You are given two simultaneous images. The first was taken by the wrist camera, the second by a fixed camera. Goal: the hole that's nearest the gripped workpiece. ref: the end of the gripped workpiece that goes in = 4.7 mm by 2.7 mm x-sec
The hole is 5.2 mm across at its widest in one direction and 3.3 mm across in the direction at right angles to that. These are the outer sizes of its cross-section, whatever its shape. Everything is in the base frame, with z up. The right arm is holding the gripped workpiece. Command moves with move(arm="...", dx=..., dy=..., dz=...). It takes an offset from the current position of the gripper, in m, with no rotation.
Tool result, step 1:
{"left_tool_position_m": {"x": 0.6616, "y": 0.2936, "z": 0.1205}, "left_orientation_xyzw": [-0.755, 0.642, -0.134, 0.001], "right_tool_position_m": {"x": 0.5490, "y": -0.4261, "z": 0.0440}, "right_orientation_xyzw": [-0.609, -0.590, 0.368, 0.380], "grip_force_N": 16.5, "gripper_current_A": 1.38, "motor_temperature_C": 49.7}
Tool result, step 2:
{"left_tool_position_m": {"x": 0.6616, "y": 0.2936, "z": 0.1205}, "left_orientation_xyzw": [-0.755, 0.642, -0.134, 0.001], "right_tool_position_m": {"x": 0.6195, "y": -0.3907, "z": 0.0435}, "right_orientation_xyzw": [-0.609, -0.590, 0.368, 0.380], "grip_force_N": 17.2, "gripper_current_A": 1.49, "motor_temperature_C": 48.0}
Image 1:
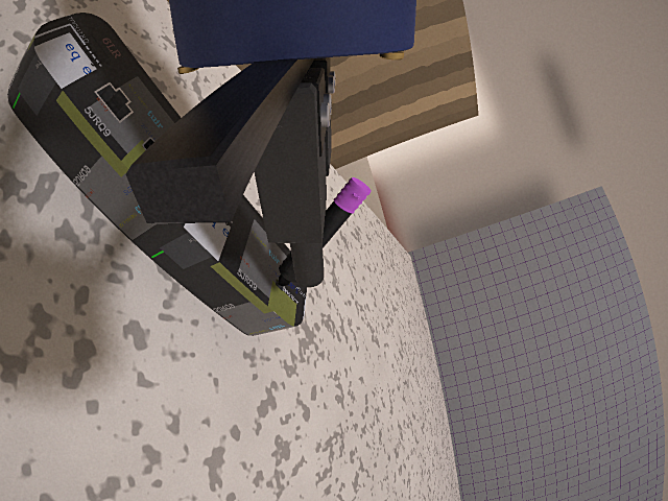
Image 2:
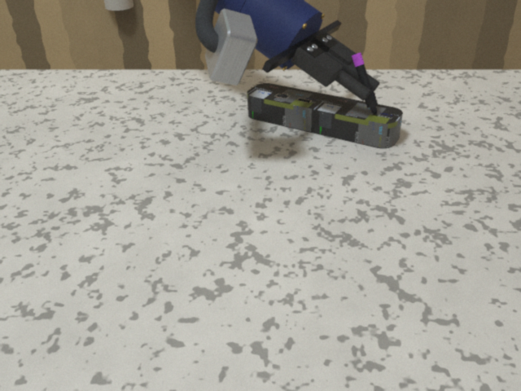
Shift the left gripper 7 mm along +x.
move(arm="left", dx=0.0070, dy=0.0000, dz=0.0000)
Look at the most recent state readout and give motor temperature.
48.0 C
